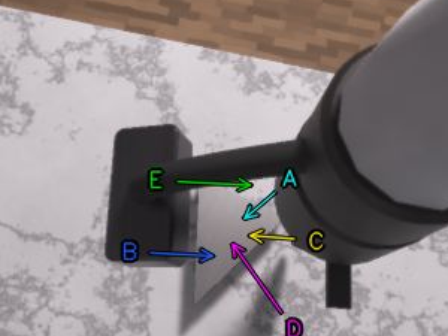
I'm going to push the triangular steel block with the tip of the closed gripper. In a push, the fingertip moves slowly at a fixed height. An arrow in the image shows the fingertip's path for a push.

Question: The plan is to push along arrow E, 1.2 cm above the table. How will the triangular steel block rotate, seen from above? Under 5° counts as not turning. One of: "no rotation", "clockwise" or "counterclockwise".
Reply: clockwise
